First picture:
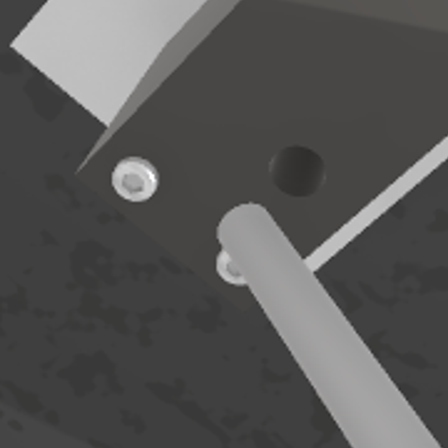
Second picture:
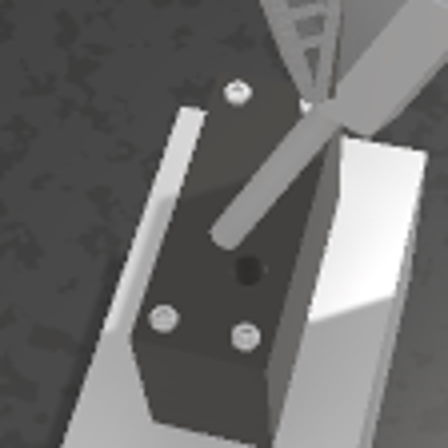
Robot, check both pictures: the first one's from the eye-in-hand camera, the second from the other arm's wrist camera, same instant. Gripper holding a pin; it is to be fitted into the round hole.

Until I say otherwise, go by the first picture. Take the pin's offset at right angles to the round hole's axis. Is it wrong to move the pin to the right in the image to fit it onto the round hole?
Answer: No
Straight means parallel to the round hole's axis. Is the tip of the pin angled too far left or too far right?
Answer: Too far left
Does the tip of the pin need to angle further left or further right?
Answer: Further right
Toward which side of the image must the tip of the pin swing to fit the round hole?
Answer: Right
